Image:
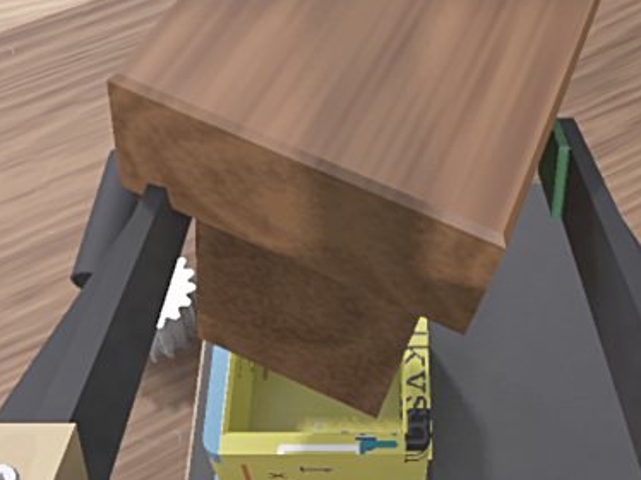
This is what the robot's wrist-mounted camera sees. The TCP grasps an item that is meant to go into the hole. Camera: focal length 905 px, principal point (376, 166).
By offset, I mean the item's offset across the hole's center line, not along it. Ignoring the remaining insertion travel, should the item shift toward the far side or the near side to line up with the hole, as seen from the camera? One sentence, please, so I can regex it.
It should shift toward the far side.
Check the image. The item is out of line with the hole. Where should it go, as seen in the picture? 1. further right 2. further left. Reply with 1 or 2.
2
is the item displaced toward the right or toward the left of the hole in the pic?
toward the right
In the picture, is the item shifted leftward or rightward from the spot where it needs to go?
It's shifted rightward.
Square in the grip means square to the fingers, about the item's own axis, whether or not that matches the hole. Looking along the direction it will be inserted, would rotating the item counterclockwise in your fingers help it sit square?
Yes
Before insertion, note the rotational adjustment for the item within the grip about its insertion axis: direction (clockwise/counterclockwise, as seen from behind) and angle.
Counterclockwise, 22°
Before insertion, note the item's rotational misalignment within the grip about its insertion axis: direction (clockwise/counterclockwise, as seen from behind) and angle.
Clockwise, 22°
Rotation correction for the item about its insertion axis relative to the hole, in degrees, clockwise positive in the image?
-22
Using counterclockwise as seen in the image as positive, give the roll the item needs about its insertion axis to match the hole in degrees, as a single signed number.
22
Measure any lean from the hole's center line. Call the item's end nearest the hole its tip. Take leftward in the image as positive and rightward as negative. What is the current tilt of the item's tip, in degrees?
8°
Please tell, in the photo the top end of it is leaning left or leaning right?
right
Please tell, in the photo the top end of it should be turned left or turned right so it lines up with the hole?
left
